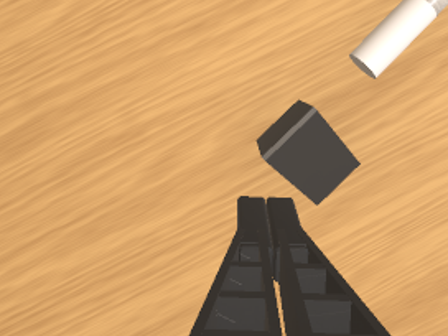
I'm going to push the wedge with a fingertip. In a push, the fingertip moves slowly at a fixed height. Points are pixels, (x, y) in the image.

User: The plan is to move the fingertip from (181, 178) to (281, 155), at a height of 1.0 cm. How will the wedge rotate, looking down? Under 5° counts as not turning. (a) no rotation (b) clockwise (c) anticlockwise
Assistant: a

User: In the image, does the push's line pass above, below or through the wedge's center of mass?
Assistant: Through it

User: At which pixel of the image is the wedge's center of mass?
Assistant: (303, 147)

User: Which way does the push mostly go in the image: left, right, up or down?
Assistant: right
